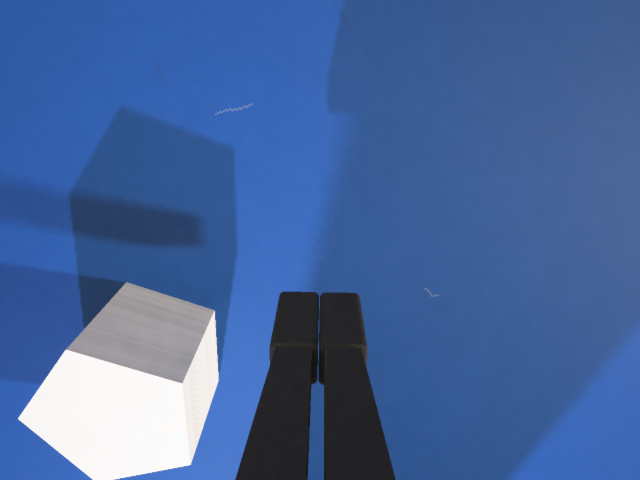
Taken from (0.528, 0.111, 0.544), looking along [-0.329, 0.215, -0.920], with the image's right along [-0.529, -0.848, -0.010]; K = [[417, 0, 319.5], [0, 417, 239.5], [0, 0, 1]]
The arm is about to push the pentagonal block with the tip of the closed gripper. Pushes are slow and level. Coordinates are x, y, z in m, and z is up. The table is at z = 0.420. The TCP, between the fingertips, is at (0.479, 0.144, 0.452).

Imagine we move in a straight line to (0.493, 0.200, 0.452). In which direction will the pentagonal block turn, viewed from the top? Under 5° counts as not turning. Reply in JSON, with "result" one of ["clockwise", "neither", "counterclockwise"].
{"result": "counterclockwise"}

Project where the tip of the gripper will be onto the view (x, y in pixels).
(117, 363)

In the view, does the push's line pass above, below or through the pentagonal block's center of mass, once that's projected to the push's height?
Above it

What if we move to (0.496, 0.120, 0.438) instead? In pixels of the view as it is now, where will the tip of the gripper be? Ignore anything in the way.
(361, 192)
